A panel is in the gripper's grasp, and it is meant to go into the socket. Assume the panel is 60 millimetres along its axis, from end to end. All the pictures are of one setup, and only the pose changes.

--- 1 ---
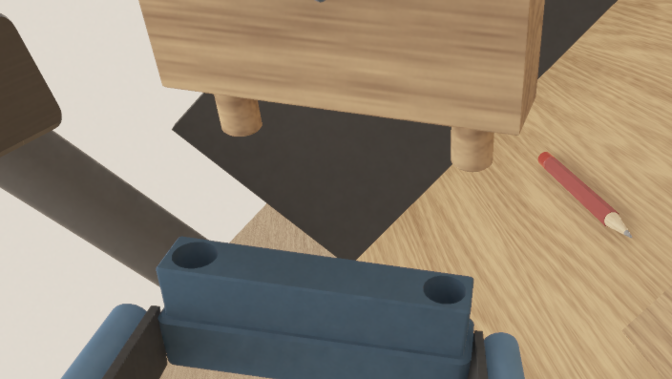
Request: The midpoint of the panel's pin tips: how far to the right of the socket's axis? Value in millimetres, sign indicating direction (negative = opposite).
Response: 6.2
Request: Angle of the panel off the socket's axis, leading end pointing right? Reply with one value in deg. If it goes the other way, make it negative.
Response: 5
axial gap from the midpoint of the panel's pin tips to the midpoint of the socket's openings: 17.5 mm

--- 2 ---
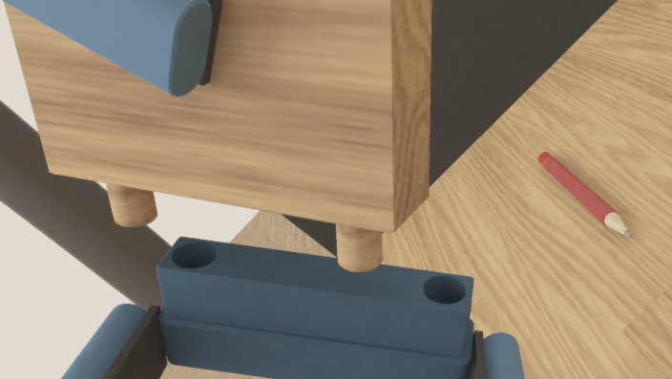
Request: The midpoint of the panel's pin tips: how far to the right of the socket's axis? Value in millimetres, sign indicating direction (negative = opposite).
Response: -13.0
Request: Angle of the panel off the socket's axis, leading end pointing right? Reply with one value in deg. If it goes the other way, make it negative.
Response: 1
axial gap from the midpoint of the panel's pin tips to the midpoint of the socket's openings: 4.7 mm

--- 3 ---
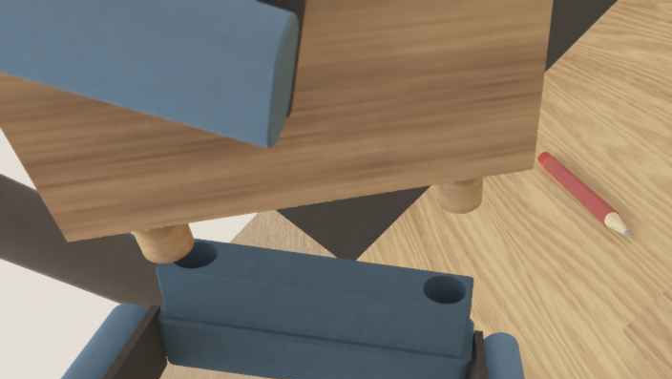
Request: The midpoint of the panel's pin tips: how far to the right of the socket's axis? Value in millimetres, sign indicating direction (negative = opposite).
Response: 0.3
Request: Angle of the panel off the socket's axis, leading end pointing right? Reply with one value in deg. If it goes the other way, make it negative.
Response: 7
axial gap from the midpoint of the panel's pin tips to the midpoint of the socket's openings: 15.5 mm
